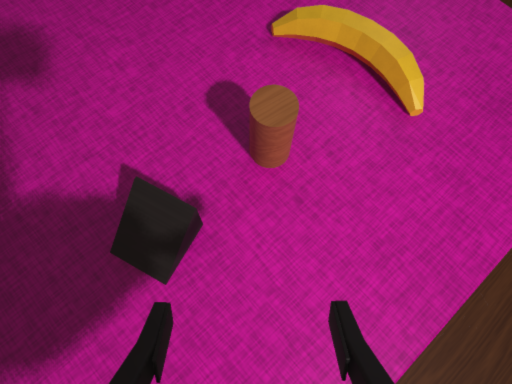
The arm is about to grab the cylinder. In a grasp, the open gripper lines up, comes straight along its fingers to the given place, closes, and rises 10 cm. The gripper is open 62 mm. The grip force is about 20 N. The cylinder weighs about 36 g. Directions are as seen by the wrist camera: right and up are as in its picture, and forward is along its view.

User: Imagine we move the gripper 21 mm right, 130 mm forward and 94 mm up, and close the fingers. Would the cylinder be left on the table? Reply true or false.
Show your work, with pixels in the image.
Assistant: Open fingertips: (239, 129) and (322, 129)
Their height above the table: 39 mm
Way in: clear.
The fingers overlap it by 23 mm from their tips.
Width at the pads: 33 mm
Once gripped, the pads press on it head-on.
Weight: about 36 g
Center of mass: (271, 130)
The pads can hold that.
Answer: false

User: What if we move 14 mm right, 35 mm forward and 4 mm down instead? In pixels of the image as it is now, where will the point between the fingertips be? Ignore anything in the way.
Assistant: (280, 295)

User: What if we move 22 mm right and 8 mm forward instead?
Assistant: (303, 305)

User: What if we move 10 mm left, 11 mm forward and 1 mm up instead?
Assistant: (226, 301)
